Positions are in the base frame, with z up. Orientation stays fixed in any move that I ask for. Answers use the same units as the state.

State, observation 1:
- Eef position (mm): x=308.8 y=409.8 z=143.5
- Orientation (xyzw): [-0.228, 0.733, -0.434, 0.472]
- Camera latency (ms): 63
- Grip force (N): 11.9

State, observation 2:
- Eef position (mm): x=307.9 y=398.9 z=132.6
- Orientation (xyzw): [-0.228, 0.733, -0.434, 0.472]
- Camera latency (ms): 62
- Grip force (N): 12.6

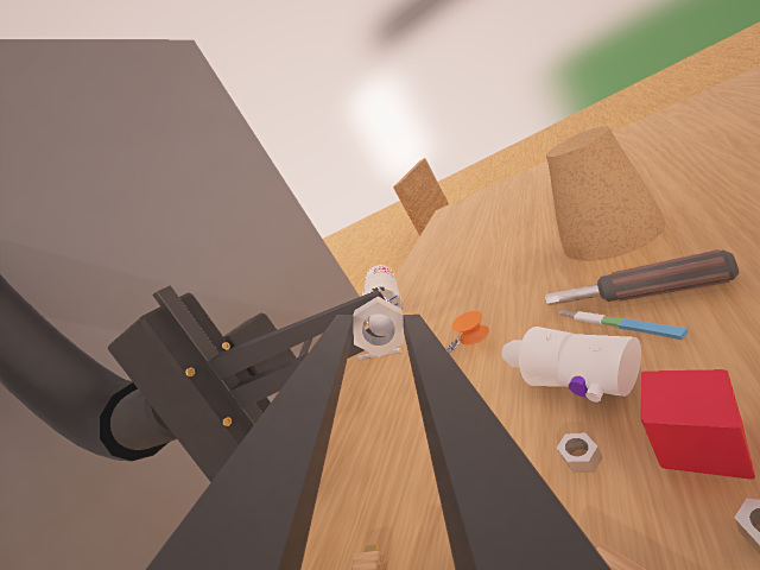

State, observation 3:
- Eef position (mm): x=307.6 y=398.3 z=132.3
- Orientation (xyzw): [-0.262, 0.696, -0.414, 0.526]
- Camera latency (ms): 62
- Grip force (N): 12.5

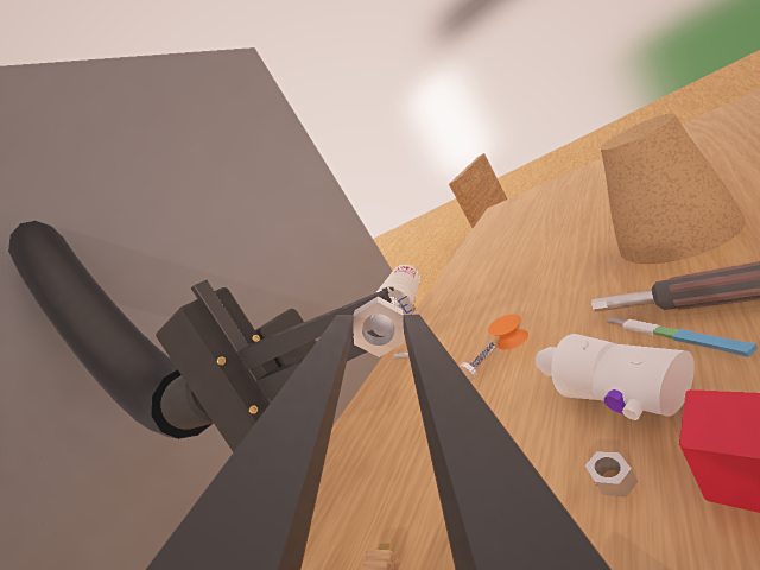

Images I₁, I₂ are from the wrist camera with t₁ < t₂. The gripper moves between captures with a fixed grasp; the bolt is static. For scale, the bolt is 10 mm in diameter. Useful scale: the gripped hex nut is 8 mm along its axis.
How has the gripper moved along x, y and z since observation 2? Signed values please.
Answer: x=-0.3 y=-0.6 z=-0.3
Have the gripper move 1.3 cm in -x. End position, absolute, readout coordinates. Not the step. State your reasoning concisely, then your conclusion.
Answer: Now at x=307.6 y=398.3 z=132.3
Move by x=-13.0 y=0.0 z=0.0
x: 307.6 - 13.0 = 294.6
y: 398.3 + 0.0 = 398.3
z: 132.3 + 0.0 = 132.3
Answer: x=294.6 y=398.3 z=132.3
